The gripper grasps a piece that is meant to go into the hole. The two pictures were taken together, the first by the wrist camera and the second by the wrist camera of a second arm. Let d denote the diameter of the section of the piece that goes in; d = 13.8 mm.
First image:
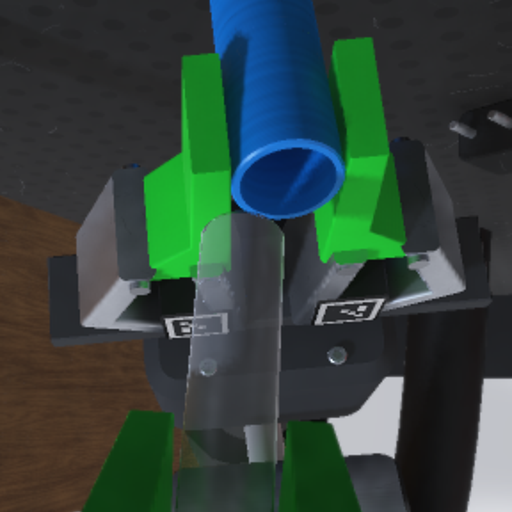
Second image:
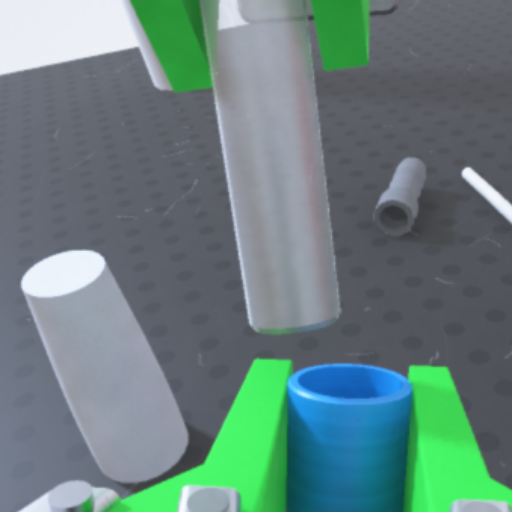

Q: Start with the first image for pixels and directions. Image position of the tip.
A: (242,235)
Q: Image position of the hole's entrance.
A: (288,183)
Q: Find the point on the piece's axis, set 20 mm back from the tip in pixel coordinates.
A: (235,341)
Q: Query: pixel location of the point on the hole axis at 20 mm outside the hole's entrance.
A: (303,282)
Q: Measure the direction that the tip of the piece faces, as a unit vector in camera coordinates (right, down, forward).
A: [0.08, -0.91, 0.40]
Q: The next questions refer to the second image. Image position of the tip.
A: (296,323)
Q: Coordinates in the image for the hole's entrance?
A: (350,381)
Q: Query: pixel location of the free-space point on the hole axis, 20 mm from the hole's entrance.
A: (355,251)
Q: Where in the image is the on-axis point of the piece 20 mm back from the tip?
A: (277,186)
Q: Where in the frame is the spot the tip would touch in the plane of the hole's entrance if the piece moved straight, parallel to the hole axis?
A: (295,380)
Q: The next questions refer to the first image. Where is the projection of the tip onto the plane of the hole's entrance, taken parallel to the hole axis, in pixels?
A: (237,192)
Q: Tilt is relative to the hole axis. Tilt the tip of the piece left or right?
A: Left
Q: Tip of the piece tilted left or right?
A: Right
